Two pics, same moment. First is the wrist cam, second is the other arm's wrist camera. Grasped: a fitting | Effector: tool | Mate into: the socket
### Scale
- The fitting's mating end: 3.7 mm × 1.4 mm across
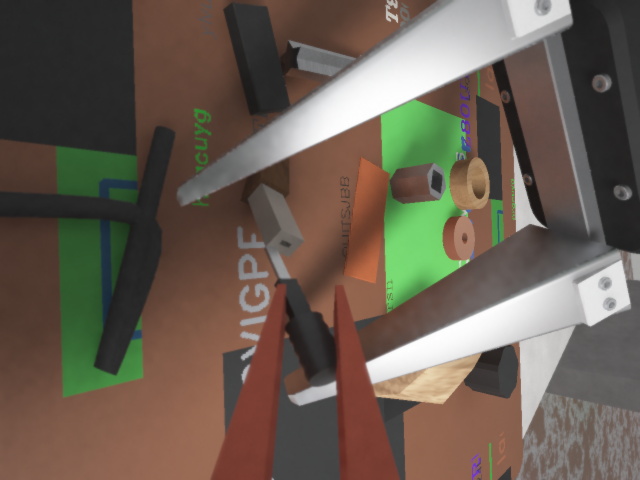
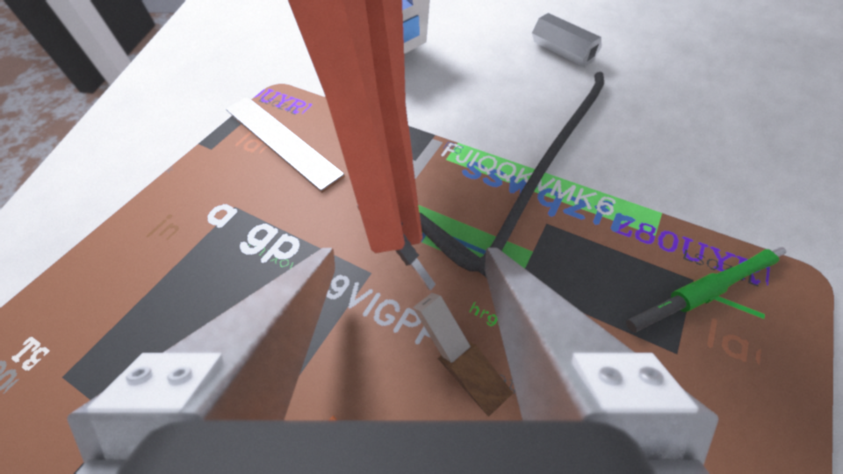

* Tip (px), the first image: [269, 247]
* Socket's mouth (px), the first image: [285, 244]
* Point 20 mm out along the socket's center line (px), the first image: [304, 288]
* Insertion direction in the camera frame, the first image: [-0.34, -0.65, 0.68]
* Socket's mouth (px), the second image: [426, 301]
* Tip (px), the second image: [432, 287]
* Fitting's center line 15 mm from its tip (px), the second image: [412, 259]
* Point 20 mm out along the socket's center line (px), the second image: [402, 261]
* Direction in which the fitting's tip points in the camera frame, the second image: [0.55, 0.79, 0.28]
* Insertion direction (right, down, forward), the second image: [0.48, 0.84, 0.25]
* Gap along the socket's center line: 3 mm
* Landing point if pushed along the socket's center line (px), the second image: [435, 292]
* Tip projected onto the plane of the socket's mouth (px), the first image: [267, 242]

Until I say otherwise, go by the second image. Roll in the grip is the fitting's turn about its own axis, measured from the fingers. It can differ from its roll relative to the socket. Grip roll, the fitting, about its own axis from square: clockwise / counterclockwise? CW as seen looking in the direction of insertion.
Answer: Clockwise

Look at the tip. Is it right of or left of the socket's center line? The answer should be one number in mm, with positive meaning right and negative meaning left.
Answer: 5

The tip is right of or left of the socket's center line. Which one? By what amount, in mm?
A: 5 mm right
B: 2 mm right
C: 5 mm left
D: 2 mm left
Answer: A

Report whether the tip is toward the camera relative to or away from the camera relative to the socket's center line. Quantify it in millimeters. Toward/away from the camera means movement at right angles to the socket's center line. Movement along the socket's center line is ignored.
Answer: Away, 4 mm

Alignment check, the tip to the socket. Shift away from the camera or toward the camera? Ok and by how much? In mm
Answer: Toward, 4 mm

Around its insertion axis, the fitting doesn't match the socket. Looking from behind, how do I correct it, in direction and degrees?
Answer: Clockwise by 17°

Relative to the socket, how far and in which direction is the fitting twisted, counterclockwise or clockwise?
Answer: It's twisted 17° counterclockwise.

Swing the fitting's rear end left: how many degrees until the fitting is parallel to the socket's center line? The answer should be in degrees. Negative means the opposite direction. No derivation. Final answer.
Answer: -5

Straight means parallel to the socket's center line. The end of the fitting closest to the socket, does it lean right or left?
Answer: It leans right.
